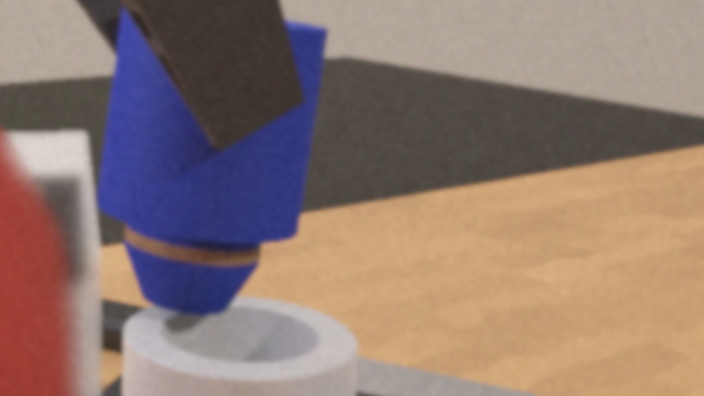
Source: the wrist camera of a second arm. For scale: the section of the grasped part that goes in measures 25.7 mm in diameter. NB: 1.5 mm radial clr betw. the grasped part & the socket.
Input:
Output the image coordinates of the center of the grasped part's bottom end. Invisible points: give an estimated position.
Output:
(184, 301)
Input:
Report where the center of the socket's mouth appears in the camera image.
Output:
(239, 332)
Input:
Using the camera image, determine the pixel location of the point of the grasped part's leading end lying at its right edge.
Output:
(227, 308)
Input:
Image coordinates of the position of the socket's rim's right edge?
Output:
(319, 337)
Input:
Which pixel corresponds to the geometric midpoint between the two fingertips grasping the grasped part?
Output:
(219, 101)
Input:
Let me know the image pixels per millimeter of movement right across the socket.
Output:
5.6
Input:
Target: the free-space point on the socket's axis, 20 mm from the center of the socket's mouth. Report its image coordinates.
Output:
(243, 225)
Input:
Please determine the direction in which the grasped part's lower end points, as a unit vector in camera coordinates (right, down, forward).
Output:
[-0.13, 0.99, 0.09]
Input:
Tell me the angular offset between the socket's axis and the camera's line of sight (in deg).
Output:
69.9
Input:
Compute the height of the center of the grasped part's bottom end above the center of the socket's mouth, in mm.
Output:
2
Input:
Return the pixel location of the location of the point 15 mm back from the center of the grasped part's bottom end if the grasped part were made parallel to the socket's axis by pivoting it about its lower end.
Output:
(186, 224)
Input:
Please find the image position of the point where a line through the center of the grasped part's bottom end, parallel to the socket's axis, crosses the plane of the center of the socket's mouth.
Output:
(184, 311)
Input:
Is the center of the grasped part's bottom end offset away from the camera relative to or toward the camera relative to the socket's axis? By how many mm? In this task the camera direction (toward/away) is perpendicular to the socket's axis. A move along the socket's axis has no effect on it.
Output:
10 mm away
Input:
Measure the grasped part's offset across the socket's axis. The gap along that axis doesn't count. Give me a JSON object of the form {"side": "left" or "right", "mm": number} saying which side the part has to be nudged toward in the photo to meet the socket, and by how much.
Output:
{"side": "right", "mm": 10}
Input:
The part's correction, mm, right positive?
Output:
10 mm
